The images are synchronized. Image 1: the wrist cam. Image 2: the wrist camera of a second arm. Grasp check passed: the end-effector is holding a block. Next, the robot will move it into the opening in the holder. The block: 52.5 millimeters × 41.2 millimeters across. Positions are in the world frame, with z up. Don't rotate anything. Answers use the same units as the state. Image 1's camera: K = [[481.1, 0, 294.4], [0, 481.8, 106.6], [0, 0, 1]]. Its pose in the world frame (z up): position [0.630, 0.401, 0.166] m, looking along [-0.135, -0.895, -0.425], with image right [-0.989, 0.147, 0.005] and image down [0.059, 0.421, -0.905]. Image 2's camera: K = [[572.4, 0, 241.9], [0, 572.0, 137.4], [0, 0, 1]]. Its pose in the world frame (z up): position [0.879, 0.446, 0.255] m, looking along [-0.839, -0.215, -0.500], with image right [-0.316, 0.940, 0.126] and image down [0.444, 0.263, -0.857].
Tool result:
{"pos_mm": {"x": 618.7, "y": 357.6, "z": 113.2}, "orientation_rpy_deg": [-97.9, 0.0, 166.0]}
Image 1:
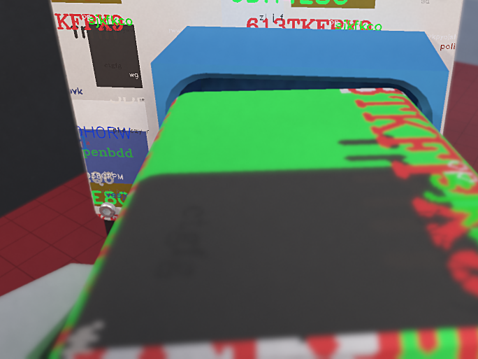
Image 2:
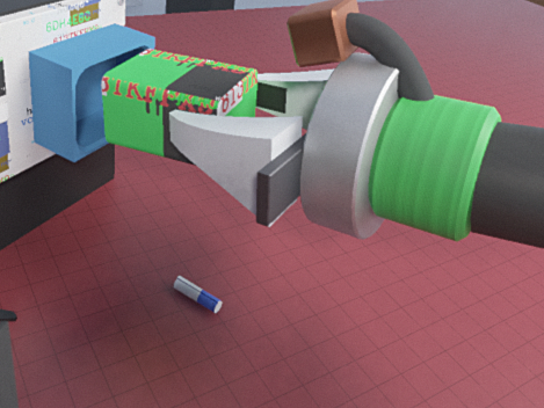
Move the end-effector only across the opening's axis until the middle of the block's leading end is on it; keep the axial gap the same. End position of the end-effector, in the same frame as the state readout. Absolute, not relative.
{"x": 618.3, "y": 357.7, "z": 107.3}
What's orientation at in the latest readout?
[-97.9, 0.0, 166.0]
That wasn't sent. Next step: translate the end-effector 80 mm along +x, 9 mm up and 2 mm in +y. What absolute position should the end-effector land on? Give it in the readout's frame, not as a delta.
{"x": 698.7, "y": 359.6, "z": 122.2}
